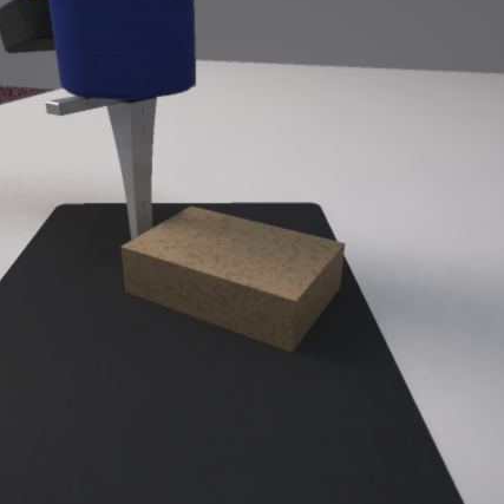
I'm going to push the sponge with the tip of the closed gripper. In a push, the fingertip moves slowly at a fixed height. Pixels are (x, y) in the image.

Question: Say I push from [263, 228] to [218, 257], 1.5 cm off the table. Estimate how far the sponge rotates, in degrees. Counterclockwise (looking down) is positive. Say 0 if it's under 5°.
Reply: 18
